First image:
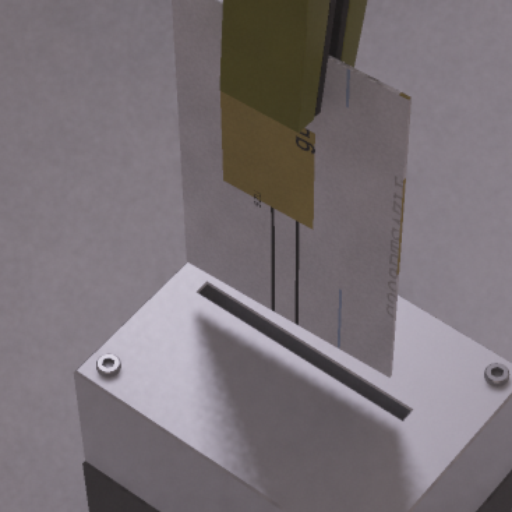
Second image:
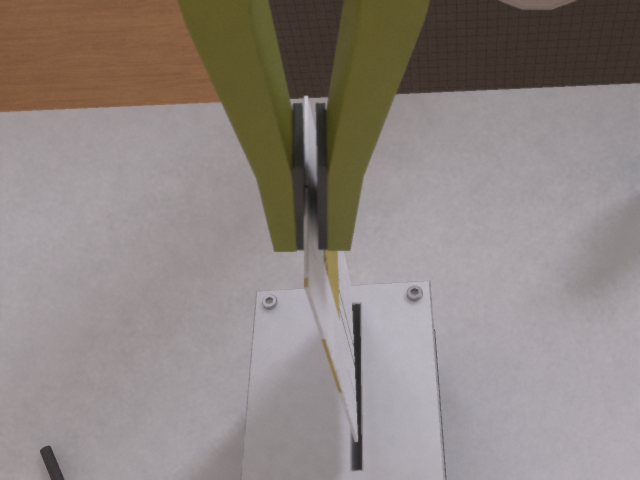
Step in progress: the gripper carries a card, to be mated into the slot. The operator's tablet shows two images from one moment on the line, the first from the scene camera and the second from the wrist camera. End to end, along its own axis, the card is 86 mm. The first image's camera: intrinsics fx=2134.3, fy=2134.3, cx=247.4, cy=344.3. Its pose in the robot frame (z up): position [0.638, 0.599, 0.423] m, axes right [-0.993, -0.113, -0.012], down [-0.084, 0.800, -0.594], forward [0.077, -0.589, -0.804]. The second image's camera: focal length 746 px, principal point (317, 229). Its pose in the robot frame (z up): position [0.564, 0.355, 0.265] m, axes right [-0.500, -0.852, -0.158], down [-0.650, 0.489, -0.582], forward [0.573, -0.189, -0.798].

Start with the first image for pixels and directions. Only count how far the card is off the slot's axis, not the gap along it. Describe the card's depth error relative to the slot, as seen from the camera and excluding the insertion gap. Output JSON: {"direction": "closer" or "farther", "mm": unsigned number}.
{"direction": "farther", "mm": 2.5}

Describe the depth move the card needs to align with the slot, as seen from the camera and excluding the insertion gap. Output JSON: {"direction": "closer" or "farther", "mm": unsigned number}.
{"direction": "closer", "mm": 2.5}

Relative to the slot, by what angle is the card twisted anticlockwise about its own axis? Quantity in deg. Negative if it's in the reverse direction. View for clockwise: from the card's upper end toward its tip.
2

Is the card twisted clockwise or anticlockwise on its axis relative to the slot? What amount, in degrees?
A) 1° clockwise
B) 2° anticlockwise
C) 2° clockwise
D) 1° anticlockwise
B

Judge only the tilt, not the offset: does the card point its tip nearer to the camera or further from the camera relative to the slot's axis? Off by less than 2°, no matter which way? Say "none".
none

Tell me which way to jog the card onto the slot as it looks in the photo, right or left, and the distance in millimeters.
Right, 3.4 millimeters

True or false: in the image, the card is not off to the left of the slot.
False
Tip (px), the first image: (287, 317)
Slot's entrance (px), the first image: (302, 349)
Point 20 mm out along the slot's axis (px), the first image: (303, 293)
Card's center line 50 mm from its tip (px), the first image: (287, 164)
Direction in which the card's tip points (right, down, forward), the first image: [0.01, 0.59, 0.80]
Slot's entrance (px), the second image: (356, 380)
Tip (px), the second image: (352, 357)
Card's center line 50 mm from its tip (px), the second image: (329, 270)
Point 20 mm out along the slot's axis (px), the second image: (348, 352)
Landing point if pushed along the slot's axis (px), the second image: (355, 368)
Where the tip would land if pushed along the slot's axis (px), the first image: (287, 340)

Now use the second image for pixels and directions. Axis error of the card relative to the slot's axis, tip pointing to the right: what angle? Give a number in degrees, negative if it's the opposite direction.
0

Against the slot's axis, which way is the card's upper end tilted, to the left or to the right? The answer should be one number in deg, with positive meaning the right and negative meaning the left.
0
